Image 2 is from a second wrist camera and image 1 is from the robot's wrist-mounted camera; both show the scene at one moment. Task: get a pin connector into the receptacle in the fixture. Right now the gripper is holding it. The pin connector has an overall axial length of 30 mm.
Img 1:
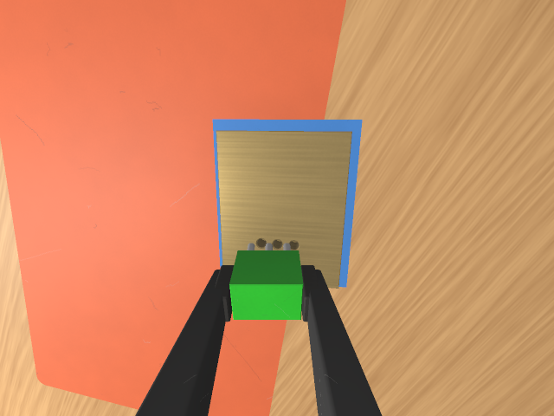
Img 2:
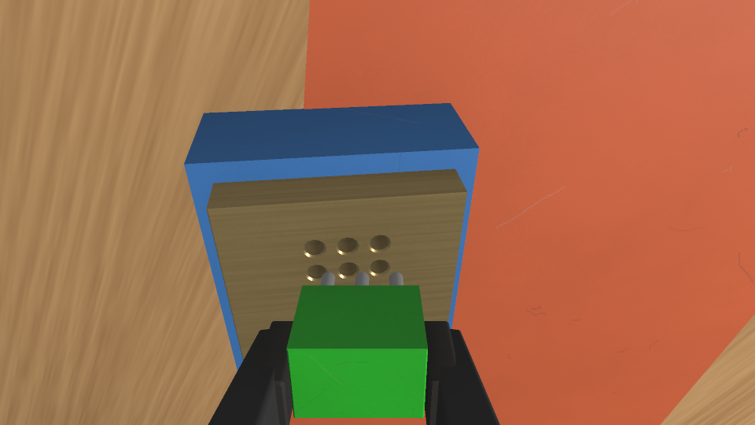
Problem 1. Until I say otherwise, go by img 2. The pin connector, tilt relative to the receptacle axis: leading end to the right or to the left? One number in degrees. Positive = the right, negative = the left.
7
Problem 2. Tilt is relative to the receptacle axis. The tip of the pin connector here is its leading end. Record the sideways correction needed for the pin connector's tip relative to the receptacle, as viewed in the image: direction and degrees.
Left, 7°
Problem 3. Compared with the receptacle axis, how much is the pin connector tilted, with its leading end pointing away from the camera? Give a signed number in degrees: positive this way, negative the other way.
11
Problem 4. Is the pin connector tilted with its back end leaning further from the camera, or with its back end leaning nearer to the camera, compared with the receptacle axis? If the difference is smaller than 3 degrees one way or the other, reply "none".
Nearer
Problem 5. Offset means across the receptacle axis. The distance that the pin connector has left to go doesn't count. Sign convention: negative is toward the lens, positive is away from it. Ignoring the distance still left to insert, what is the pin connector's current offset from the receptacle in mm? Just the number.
3
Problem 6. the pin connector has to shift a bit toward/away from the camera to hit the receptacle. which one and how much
toward, 3 mm
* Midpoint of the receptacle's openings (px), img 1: (277, 252)
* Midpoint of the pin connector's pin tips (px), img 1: (269, 253)
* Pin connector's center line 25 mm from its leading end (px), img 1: (267, 293)
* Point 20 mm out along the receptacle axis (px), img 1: (271, 272)
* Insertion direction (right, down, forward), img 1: [0.13, -0.25, 0.96]
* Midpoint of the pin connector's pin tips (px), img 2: (362, 291)
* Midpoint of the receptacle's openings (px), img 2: (347, 258)
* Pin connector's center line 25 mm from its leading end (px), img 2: (358, 366)
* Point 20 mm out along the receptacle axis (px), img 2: (355, 319)
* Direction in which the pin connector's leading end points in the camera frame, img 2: [0.00, -0.43, 0.90]
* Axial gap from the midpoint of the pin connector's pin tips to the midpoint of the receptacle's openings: 9 mm
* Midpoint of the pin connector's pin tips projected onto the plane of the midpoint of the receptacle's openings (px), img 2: (358, 267)
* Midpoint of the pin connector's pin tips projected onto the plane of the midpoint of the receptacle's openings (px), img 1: (272, 245)
